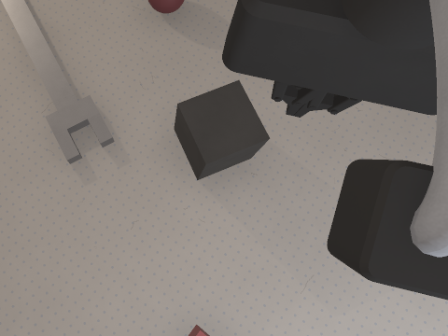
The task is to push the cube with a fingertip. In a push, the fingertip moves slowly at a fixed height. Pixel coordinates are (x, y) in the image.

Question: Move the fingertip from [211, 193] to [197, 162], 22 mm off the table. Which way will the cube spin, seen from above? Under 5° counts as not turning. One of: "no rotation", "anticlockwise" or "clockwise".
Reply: clockwise

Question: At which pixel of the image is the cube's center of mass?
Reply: [216, 133]

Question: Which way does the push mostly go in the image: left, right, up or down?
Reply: up
